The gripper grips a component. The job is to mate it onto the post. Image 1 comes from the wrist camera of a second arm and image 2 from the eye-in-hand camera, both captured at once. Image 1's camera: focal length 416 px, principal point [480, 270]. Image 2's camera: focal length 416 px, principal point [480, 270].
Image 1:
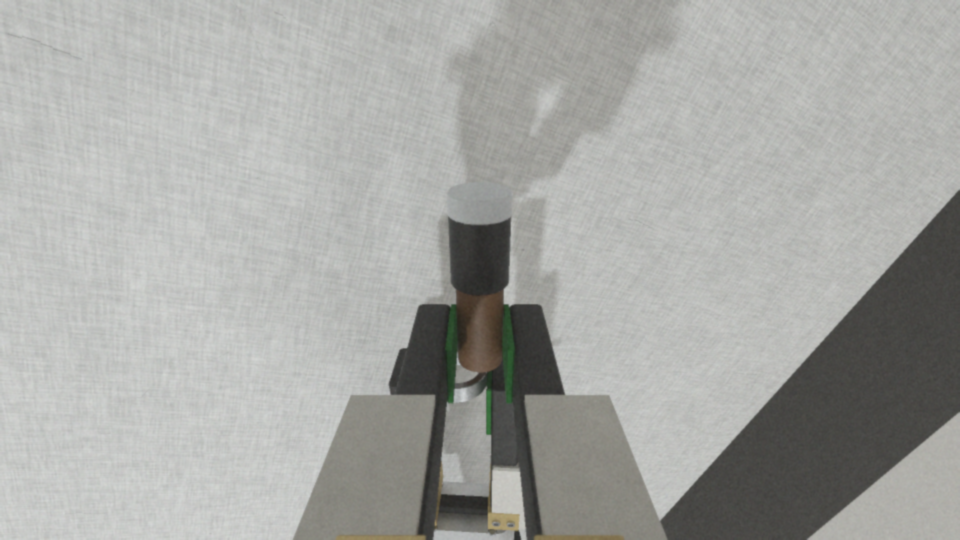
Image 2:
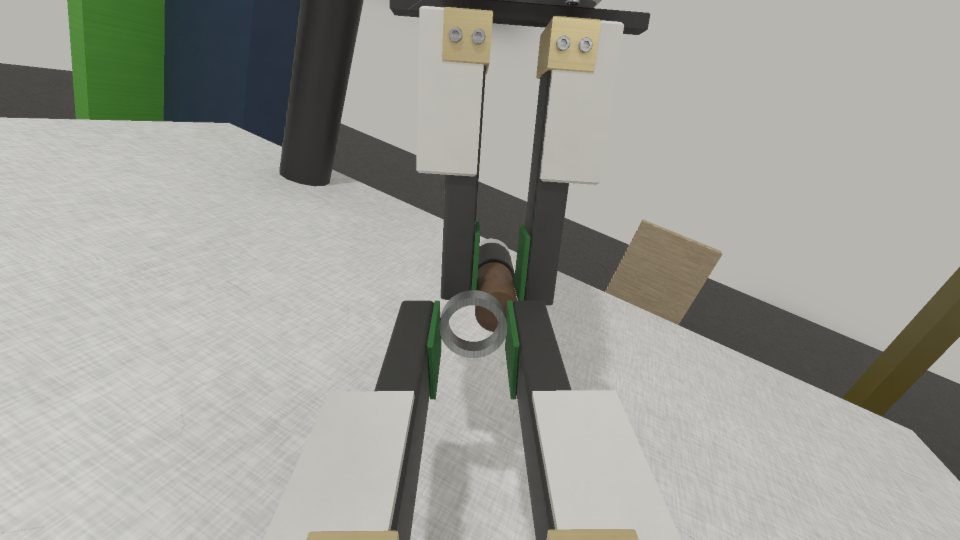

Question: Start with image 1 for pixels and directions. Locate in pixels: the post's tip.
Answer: [480, 357]
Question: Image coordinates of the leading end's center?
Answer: [457, 366]
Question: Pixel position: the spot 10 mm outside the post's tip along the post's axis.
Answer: [480, 375]
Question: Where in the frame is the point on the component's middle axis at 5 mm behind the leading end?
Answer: [457, 375]
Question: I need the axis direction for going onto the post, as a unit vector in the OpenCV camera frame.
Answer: [0.00, -0.89, -0.46]
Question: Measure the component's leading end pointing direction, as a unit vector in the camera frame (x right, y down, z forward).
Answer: [0.00, -0.89, -0.46]
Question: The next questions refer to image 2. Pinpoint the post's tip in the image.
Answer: [497, 312]
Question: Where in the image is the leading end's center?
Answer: [473, 319]
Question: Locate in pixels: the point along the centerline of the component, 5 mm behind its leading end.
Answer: [473, 325]
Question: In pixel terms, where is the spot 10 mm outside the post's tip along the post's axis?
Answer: [498, 323]
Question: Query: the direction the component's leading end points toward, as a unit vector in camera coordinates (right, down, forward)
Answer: [-0.01, -0.35, 0.94]
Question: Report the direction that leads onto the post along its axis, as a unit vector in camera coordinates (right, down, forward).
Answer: [-0.01, -0.35, 0.94]
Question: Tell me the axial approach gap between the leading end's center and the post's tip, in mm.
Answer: 6.0 mm
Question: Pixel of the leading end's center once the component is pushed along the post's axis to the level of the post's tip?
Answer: [473, 313]
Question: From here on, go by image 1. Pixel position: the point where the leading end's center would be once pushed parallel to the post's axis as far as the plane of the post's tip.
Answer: [456, 355]
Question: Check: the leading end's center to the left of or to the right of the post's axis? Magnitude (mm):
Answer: left, 10.1 mm
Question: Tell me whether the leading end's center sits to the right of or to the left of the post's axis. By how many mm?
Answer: left, 10.1 mm
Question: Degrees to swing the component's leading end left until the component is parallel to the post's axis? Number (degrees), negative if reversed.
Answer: 0
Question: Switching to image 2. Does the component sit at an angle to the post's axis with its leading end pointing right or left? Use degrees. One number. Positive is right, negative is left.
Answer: 0
